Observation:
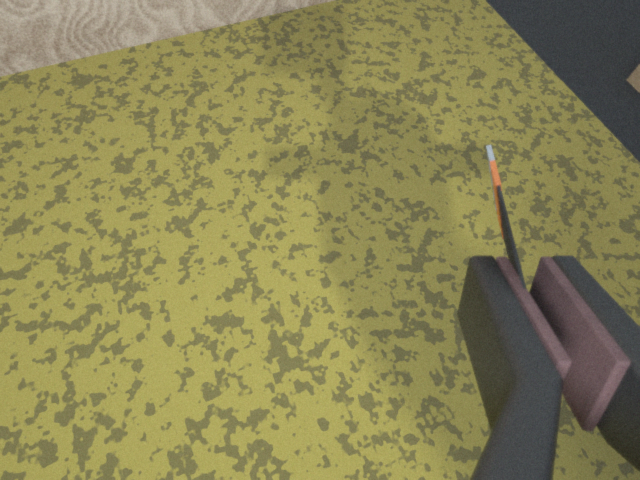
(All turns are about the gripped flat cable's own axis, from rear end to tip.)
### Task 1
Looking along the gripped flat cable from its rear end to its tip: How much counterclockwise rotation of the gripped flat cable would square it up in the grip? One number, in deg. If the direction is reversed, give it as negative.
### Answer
-23

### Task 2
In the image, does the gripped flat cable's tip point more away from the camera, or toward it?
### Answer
away

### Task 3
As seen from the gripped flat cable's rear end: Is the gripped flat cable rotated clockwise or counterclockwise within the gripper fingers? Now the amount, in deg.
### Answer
23 degrees counterclockwise

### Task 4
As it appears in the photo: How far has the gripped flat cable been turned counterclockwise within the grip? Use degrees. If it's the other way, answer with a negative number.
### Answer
+23

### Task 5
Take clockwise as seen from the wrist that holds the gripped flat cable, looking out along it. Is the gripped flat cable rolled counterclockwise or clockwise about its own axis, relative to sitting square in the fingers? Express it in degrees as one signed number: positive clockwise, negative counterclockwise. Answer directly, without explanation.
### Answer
-23
